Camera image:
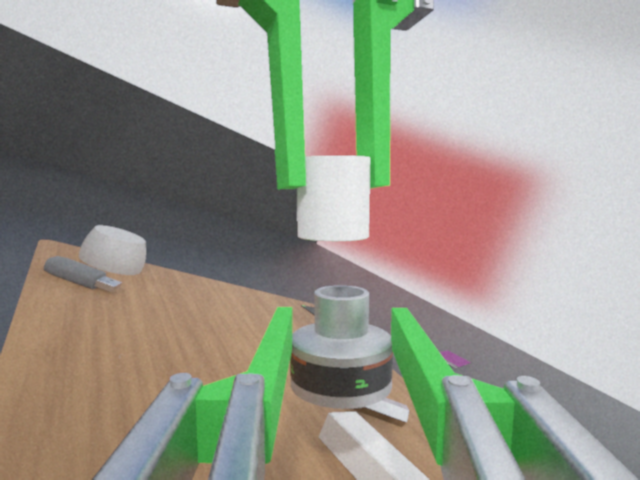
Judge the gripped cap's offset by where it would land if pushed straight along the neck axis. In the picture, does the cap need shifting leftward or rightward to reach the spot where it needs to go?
It needs shifting rightward.

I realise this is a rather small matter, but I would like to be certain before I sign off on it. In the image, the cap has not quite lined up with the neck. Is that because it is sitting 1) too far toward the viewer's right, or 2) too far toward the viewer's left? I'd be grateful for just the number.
2

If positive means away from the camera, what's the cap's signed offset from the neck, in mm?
-5 mm

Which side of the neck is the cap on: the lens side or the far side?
the lens side
